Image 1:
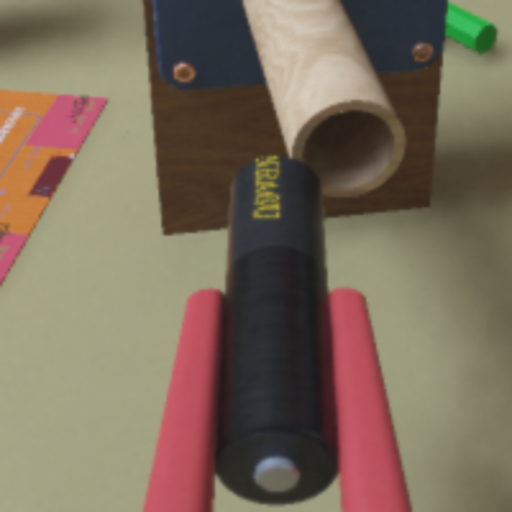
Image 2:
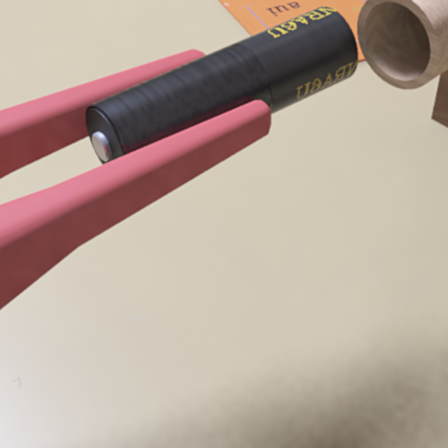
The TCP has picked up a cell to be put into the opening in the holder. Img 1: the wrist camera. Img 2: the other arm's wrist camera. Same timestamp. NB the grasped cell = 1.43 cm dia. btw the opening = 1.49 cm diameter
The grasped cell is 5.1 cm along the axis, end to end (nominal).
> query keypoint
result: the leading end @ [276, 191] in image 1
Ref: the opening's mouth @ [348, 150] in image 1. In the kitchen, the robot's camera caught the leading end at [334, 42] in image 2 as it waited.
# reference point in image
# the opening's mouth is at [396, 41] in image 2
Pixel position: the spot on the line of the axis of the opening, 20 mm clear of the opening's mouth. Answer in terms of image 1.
[380, 230]
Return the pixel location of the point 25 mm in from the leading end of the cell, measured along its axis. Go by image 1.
[276, 308]
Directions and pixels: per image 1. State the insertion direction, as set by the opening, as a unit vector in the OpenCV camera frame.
[-0.16, -0.50, 0.85]
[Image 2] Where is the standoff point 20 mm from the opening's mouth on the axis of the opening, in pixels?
[323, 86]
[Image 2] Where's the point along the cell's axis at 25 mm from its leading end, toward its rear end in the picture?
[226, 90]
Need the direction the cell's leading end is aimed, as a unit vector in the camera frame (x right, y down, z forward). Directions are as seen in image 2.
[0.81, -0.44, 0.39]
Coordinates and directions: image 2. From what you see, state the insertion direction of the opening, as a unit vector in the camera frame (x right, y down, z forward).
[0.71, -0.50, 0.50]
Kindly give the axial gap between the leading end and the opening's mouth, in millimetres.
2 mm
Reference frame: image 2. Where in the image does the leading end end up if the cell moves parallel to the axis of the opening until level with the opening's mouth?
[343, 37]
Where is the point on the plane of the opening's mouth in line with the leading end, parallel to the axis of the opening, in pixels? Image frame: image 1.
[273, 182]
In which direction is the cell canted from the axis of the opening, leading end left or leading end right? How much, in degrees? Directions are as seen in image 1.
right, 9°
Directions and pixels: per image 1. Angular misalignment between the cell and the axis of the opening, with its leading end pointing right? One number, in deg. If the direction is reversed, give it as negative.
9
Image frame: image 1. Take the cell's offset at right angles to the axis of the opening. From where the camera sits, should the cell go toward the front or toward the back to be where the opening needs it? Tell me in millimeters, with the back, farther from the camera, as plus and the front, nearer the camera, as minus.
-1 mm
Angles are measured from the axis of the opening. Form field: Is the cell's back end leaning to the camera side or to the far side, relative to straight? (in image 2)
The back end leans 8° to the far side.
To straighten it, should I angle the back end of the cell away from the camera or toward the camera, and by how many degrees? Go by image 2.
Toward the camera, 8 degrees
